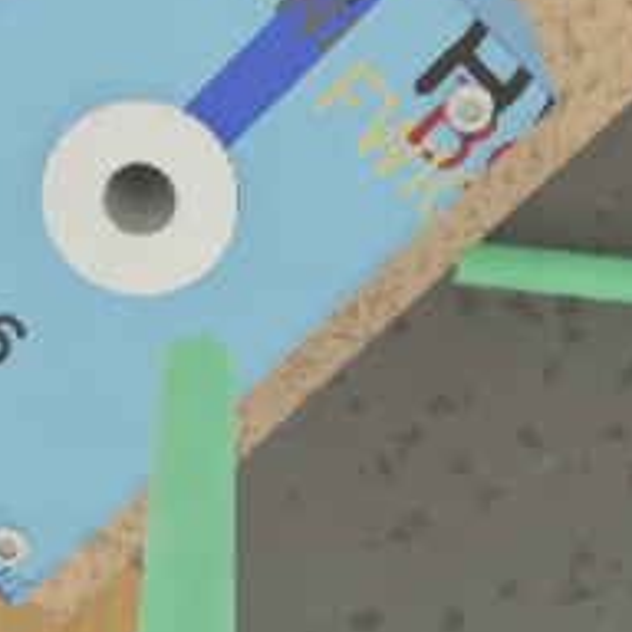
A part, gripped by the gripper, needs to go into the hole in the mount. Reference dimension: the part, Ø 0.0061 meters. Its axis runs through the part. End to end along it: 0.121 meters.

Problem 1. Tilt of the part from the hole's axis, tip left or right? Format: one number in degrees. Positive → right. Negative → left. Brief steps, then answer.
Tip at (197, 369)
30 mm back along its center line: (189, 543)
If it were straight, that would be at (171, 528)
The difference has a component of 20.7 px right
At about 14.67 px/mm, that's 20.7 / 14.67 = 1.4 mm
Its back end leans asin(1.4 / 30) = 3° that way, so its tip points left
Answer: -3

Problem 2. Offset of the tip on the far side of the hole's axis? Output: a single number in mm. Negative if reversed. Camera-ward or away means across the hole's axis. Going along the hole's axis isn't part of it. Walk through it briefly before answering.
Tip at (197, 369), hole at (139, 200)
Gap along the axis ≈ 28.1 mm
Pushed straight in, it lands at (215, 257)
Its miss has a component of 38.4 px to the far side
Scale that way ≈ 10.76 px/mm
Offset = 38.4 / 10.76 = 3.6 mm
Answer: 3.6

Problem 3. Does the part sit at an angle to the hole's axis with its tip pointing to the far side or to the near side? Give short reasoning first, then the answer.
Tip at (197, 369)
30 mm back along its center line: (189, 543)
If it were straight, that would be at (171, 528)
The difference has a component of 10.6 px to the far side
At about 13.27 px/mm, that's 10.6 / 13.27 = 0.8 mm
Its back end leans asin(0.8 / 30) = 2° that way, so its tip points to the near side
Answer: Near side

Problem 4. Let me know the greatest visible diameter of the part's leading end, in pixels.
76 px

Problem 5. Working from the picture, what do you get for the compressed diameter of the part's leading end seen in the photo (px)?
70 px

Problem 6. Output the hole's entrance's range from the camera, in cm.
20.8 cm

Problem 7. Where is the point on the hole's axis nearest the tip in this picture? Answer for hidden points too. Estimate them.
(110, 306)
